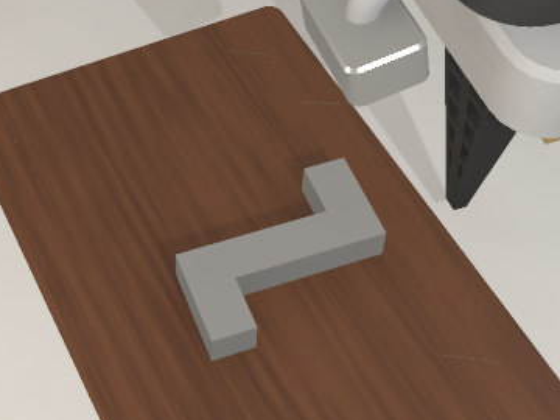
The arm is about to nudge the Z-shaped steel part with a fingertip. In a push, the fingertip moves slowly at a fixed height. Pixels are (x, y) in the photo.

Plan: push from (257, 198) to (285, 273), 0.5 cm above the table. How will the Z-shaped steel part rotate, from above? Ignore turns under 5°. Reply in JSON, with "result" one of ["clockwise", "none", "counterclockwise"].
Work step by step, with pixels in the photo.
In the photo, it goes mostly down.
The center of mass is at (281, 254). Projected to the push's height, it's at (280, 259).
The push's line passes through the center of mass.
Pushing down, through the center of mass, slides it with almost no turn.
Answer: {"result": "none"}
